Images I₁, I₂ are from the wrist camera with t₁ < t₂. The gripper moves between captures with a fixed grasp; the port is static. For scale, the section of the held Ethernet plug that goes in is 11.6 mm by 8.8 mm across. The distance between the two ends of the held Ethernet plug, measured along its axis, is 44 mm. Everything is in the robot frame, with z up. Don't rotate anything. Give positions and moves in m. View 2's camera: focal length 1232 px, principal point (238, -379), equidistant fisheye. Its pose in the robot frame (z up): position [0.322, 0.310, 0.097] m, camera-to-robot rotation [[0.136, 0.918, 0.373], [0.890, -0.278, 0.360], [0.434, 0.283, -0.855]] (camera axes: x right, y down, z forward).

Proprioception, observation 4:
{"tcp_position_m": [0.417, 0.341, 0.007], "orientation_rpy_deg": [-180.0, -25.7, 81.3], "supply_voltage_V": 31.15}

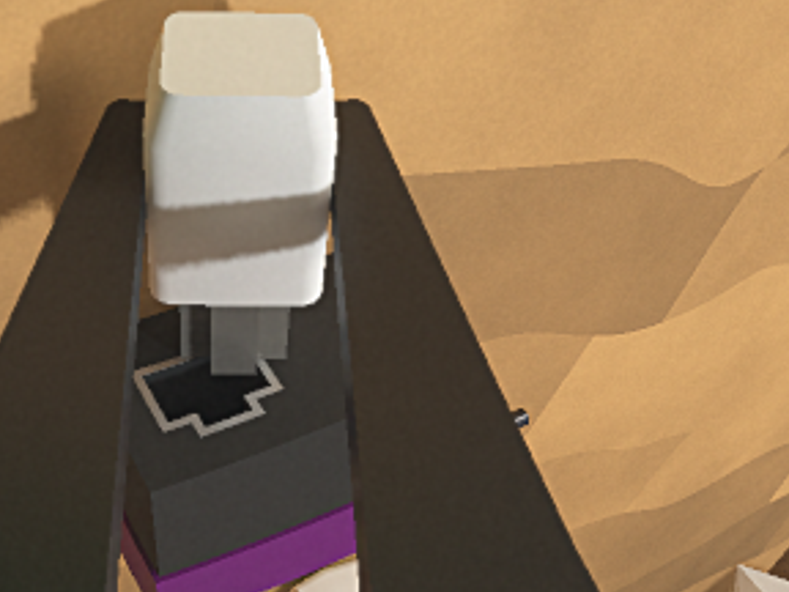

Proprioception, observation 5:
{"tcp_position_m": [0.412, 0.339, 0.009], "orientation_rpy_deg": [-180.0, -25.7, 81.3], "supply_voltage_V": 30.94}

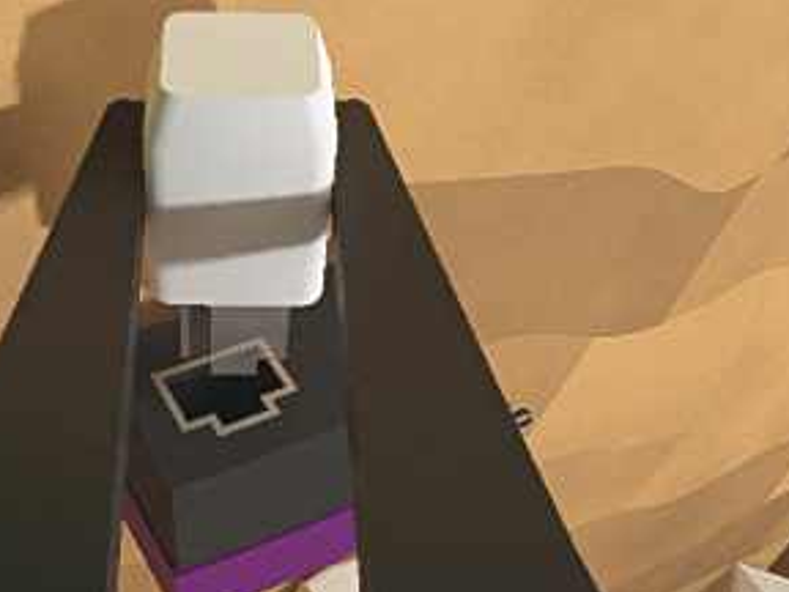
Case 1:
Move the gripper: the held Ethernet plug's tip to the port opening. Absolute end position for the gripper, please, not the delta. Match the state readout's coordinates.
[0.417, 0.336, 0.011]
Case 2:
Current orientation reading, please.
[-180.0, -25.7, 81.3]
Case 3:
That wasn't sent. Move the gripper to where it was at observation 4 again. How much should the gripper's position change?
[0.005, 0.002, -0.002]
